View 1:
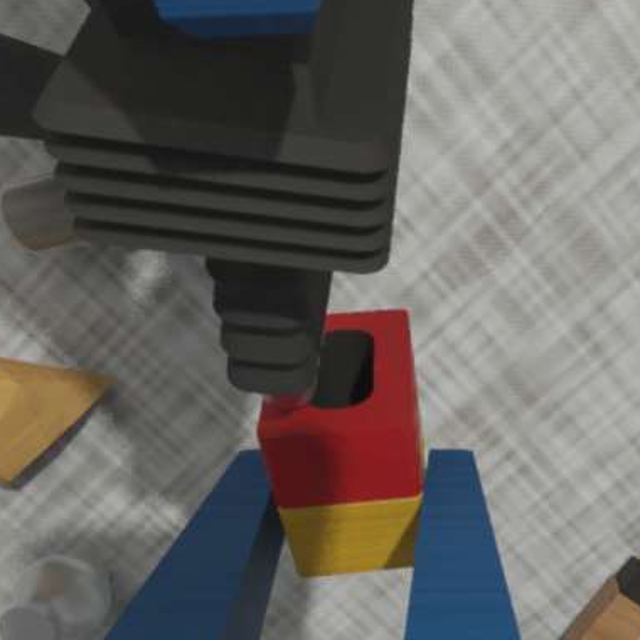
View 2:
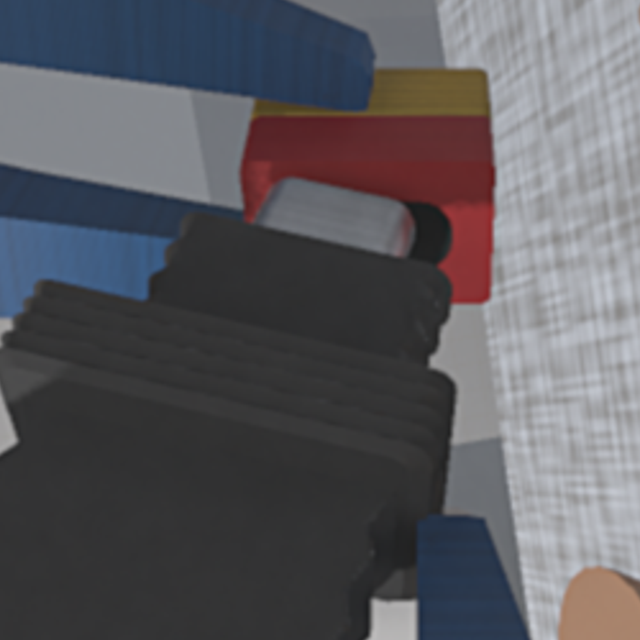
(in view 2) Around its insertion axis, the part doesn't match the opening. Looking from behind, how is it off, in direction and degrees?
Clockwise by 5°
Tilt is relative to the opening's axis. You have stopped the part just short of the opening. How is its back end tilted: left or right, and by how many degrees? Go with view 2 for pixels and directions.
Left, 13°
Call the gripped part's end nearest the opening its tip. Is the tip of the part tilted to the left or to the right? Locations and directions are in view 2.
The tip is tilted to the right.
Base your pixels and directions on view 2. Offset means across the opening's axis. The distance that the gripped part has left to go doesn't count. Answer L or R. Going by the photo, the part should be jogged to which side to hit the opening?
R
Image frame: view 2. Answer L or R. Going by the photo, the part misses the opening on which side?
L
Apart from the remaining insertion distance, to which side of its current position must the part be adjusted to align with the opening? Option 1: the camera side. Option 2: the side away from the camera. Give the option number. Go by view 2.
2
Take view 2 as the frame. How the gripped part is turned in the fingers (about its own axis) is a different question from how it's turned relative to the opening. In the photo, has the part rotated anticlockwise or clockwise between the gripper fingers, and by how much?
It has rotated 4° clockwise between the fingers.
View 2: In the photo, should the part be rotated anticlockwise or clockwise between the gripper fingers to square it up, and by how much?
It should be rotated 4° anticlockwise between the fingers.
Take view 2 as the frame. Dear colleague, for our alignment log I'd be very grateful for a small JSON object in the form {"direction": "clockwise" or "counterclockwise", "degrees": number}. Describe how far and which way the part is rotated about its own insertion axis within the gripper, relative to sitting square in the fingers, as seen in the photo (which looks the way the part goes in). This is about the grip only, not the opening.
{"direction": "clockwise", "degrees": 4}
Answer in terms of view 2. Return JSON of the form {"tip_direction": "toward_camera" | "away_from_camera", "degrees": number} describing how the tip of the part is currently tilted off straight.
{"tip_direction": "toward_camera", "degrees": 10}
